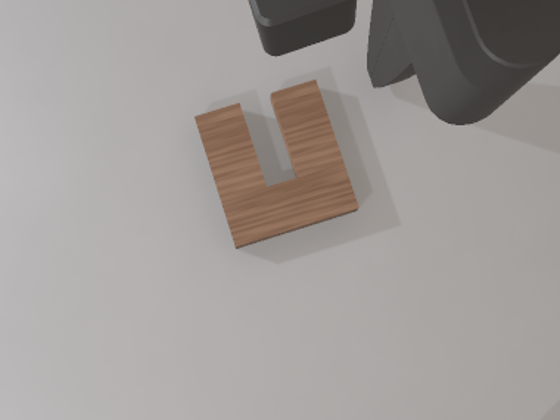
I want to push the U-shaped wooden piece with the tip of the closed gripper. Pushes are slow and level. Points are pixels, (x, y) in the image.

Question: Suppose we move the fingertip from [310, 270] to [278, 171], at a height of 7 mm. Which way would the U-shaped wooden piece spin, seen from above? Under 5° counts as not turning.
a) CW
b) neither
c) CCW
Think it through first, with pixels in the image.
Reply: In the image, it goes mostly up.
The center of mass is at [277, 168].
The push's line passes through the center of mass.
Pushing up, through the center of mass, slides it with almost no turn.
Answer: b
